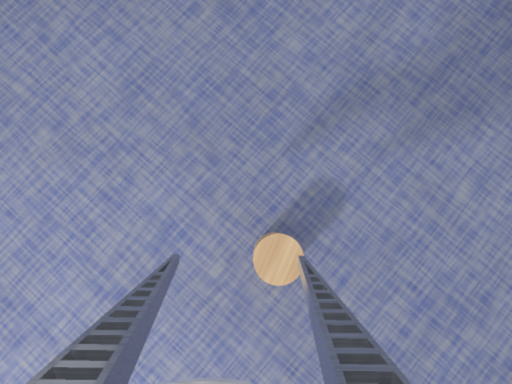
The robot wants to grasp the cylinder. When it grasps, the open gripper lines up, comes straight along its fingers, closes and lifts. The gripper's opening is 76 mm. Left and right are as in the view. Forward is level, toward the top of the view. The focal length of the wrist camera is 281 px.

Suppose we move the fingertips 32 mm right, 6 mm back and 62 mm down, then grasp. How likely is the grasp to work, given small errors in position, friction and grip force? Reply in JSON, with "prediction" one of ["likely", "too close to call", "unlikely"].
{"prediction": "likely"}

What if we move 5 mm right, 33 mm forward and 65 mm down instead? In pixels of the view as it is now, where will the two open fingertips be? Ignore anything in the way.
(205, 212) and (291, 213)

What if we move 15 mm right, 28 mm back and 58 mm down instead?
(214, 284) and (305, 286)
